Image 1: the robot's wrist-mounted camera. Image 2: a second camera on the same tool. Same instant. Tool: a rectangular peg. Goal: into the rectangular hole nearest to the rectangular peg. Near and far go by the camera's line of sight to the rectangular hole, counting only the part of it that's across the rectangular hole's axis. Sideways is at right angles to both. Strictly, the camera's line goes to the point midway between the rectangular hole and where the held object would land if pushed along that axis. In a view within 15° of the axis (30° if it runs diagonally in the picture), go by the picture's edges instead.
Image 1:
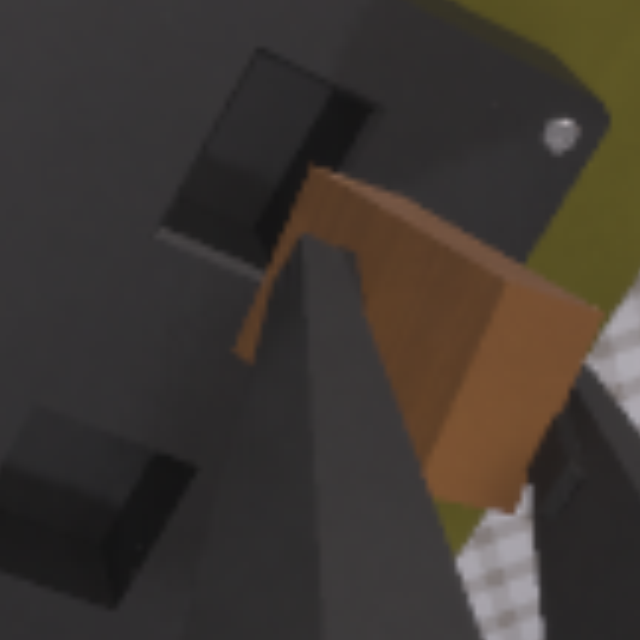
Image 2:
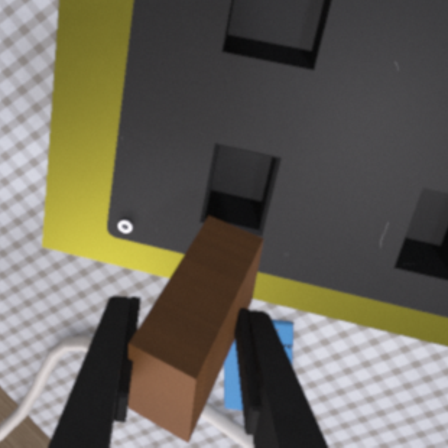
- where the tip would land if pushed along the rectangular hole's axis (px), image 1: (267, 171)
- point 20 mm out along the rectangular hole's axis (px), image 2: (232, 239)
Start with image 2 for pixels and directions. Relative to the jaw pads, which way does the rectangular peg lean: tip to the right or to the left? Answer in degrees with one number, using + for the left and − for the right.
-24
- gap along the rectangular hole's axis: 26 mm
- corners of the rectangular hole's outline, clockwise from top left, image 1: (261, 57), (375, 112), (277, 280), (164, 231)
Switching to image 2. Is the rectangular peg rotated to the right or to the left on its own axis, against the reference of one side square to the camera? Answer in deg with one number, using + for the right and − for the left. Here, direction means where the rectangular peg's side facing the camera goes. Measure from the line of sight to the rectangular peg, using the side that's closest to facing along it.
-13
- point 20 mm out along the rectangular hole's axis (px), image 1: (307, 246)
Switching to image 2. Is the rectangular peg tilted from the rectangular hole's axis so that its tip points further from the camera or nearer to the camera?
nearer
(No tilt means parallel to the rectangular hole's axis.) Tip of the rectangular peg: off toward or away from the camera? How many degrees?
Toward, 10°
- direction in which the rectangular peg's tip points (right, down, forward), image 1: [-0.51, -0.34, 0.79]
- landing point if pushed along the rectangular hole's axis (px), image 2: (240, 191)
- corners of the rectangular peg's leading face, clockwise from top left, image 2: (208, 215), (263, 238), (252, 300), (201, 277)
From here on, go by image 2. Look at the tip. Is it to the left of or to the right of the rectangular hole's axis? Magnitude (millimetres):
0 mm
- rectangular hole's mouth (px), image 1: (269, 172)
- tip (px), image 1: (319, 273)
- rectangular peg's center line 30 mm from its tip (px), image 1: (497, 393)
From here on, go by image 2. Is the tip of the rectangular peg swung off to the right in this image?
Yes.
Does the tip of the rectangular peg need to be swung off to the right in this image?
No.
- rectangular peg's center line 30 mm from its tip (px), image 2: (164, 385)
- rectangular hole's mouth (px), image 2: (239, 191)
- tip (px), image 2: (230, 259)
